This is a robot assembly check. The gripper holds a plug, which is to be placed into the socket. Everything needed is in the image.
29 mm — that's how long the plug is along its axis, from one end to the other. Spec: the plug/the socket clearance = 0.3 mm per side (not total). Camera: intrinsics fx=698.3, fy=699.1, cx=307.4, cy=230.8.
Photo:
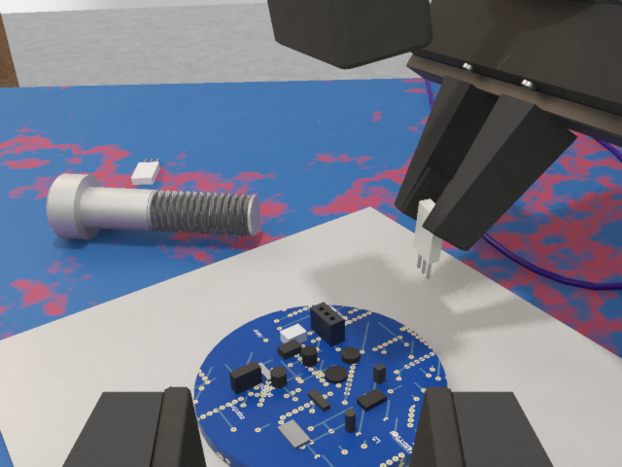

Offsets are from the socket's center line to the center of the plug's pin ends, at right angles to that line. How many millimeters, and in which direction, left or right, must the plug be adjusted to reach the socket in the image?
34.7 mm, left
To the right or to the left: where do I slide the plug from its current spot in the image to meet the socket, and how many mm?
To the left, 34.7 mm
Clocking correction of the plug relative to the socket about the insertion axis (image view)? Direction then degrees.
CCW 11.8 deg
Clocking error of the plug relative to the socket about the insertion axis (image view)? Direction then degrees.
CW 11.8 deg
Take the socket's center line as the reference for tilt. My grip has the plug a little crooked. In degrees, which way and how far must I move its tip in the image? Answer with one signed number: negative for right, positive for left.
-4.0°
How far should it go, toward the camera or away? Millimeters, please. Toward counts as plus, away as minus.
+23.4 mm
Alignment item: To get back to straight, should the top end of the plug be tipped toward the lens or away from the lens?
The top end should be tipped 5.0° away from the lens.
